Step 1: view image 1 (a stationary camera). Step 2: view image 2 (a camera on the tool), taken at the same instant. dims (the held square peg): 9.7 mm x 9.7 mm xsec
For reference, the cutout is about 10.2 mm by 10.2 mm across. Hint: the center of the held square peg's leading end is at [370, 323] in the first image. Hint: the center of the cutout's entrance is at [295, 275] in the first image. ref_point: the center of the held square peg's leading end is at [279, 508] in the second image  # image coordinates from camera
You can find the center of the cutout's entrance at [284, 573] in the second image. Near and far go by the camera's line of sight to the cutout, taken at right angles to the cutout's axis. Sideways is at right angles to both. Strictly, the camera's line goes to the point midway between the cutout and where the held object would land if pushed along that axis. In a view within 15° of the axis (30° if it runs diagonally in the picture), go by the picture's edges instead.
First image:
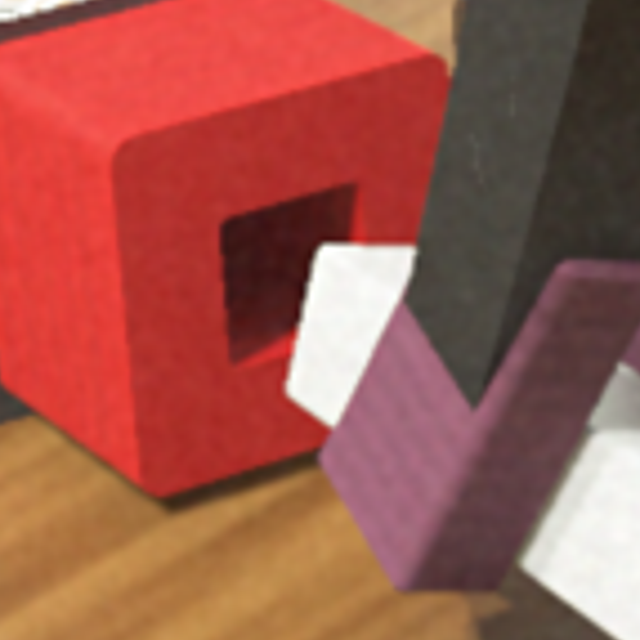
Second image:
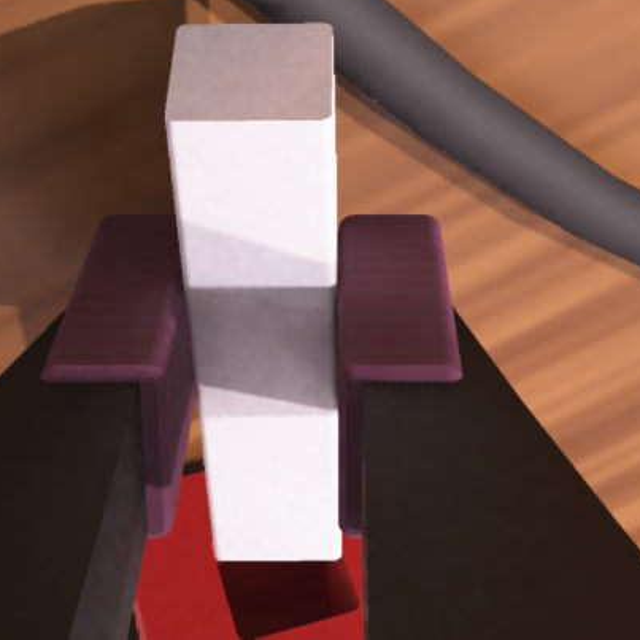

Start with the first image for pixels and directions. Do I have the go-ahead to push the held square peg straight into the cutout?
No. Roll the held square peg 17.5° anticlockwise, as seen from its rear end. Then guide it straight in.
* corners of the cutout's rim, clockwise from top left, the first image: [217, 220], [360, 178], [370, 328], [230, 371]
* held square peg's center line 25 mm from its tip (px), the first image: [601, 484]
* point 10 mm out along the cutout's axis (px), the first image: [379, 326]
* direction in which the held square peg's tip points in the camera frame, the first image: [-0.48, -0.39, 0.78]
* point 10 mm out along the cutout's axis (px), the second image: [279, 502]
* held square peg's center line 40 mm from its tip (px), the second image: [254, 106]
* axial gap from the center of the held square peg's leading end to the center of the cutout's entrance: 9.0 mm
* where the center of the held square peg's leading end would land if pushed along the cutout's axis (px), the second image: [283, 571]
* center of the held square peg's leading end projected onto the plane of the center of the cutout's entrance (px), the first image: [295, 277]
